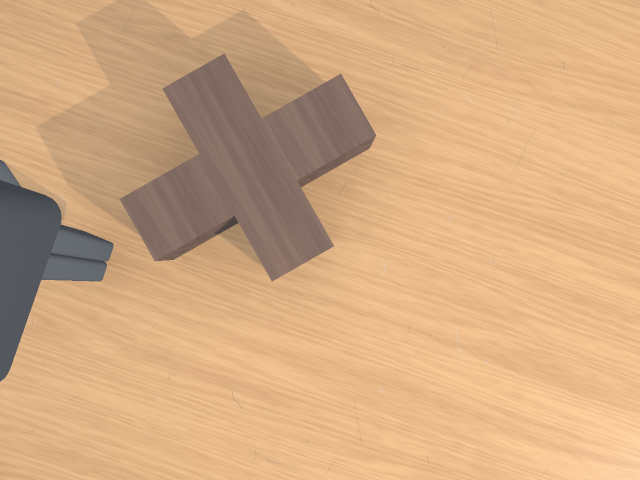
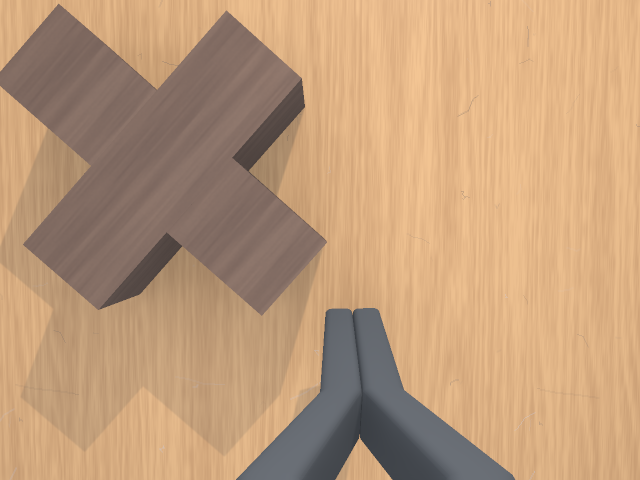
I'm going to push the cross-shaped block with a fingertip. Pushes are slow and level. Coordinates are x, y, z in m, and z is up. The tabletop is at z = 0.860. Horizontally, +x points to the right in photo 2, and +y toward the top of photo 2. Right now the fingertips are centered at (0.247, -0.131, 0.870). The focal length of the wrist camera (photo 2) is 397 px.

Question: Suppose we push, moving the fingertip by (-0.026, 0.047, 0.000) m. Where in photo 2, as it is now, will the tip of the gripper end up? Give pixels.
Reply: (267, 185)

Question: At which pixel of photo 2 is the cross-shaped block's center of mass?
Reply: (178, 168)

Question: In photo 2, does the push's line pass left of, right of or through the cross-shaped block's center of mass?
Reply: Right of it

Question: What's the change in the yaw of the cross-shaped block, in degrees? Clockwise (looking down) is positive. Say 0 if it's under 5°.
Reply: -19
